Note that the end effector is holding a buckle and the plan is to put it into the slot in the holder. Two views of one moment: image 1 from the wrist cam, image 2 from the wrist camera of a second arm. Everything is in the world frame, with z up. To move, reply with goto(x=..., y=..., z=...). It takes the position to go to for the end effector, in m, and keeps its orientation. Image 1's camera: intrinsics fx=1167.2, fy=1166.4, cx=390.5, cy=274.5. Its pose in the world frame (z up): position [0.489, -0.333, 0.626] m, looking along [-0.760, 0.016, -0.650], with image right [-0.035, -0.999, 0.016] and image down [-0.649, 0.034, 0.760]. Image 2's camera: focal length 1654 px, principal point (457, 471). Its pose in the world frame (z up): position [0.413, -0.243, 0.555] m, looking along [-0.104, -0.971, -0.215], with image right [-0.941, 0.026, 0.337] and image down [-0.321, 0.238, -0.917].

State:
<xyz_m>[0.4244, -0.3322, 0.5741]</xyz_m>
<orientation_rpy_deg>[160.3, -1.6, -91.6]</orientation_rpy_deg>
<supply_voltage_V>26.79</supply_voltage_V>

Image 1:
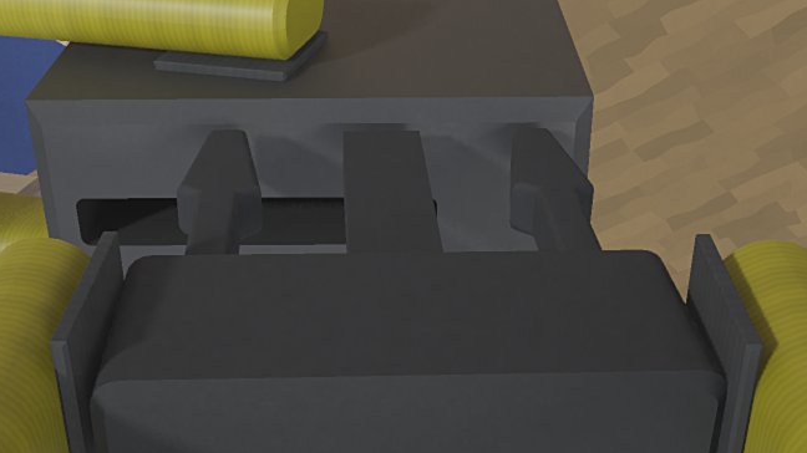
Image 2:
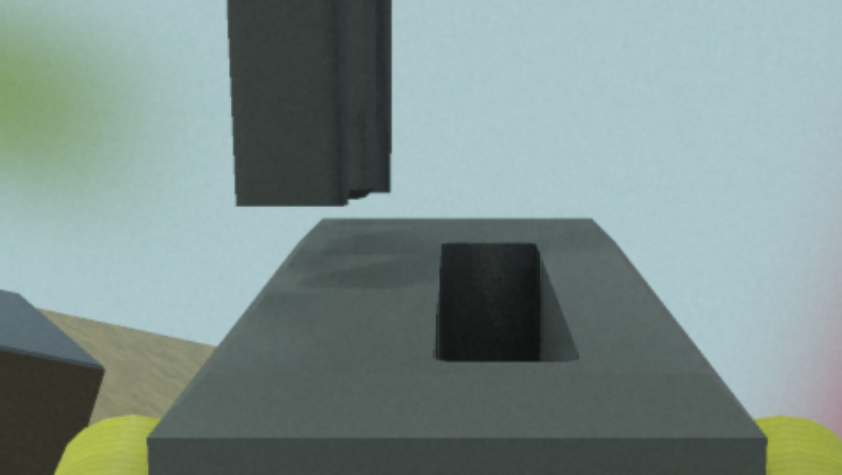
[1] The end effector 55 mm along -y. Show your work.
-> Now at [0.4244, -0.3322, 0.5741]
Move by [0.0000, -0.0550, 0.0000]
x: 0.4244 + 0.0000 = 0.4244
y: -0.3322 - 0.0550 = -0.3872
z: 0.5741 + 0.0000 = 0.5741
Final answer: goto(x=0.4244, y=-0.3872, z=0.5741)
